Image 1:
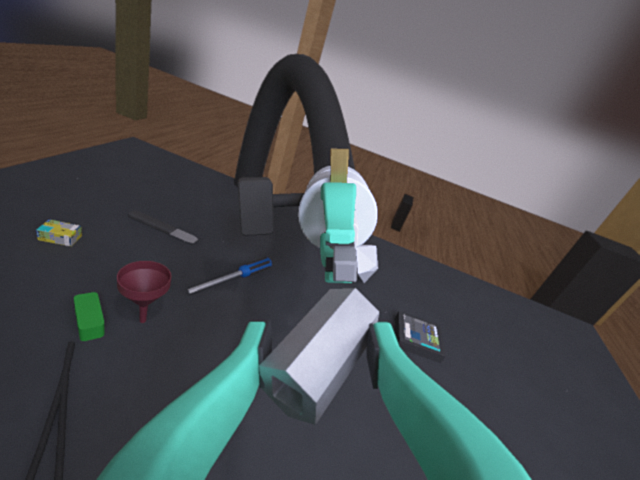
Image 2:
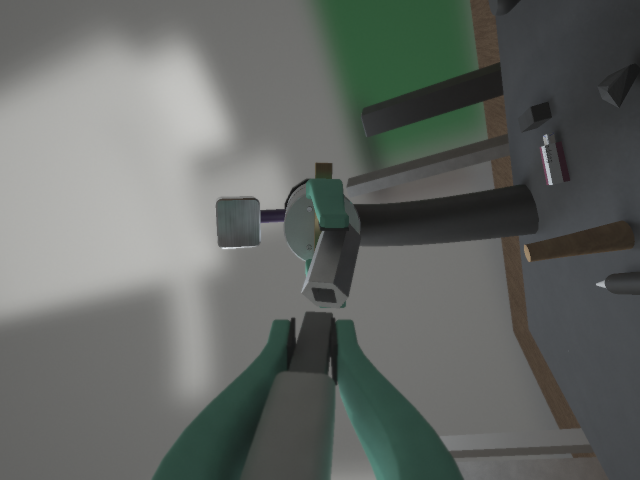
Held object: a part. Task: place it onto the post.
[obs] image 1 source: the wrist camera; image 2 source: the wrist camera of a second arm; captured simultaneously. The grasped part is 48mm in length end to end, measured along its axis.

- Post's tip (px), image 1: (345, 272)
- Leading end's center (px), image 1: (352, 311)
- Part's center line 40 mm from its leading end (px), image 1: (300, 377)
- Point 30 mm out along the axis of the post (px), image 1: (346, 304)
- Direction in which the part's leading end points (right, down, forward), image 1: [0.55, -0.46, 0.70]
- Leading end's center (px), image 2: (324, 295)
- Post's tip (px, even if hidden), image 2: (319, 323)
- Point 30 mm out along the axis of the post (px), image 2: (324, 296)
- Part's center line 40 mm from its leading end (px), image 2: (338, 244)
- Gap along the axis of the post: 36 mm
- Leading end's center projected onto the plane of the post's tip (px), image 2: (317, 327)
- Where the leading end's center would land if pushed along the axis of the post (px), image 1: (349, 271)
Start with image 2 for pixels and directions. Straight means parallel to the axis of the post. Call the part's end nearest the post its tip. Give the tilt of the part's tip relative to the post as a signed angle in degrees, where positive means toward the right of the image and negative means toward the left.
-4°
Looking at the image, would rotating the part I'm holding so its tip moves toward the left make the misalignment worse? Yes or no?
Yes
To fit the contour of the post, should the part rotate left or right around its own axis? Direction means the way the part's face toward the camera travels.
Right
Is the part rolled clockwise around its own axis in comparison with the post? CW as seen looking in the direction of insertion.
Yes
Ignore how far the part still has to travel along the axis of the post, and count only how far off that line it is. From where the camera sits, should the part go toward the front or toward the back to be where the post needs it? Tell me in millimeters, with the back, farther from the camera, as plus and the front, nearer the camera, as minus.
-2 mm
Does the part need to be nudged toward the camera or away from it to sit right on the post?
Toward it
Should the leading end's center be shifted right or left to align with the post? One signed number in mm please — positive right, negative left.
0
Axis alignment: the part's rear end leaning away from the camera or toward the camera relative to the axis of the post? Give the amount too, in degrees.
Toward, 32 degrees
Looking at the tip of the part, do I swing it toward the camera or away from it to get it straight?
Toward
